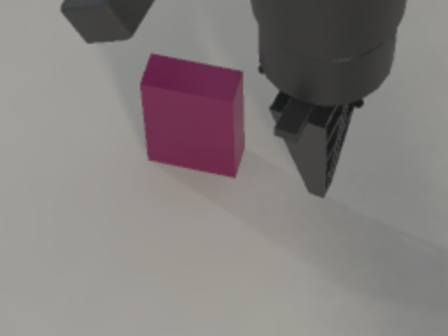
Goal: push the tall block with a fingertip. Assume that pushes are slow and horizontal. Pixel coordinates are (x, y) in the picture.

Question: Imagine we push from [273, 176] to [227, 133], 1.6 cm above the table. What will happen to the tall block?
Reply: It slides, and turns counterclockwise by about 10° (seen from above).
